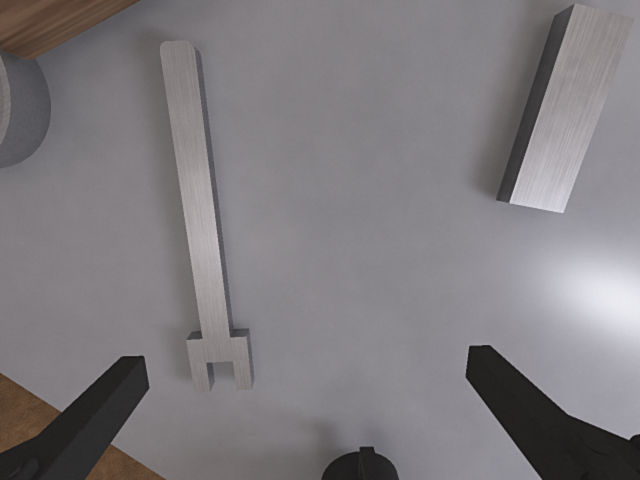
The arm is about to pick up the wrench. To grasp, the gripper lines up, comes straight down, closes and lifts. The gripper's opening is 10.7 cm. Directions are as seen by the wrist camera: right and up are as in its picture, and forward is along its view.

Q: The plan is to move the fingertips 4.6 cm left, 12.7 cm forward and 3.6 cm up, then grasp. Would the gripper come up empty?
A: No.

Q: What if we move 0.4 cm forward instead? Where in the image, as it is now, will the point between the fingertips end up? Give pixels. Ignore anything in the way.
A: [310, 362]

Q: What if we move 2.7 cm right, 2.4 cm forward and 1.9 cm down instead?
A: [377, 389]
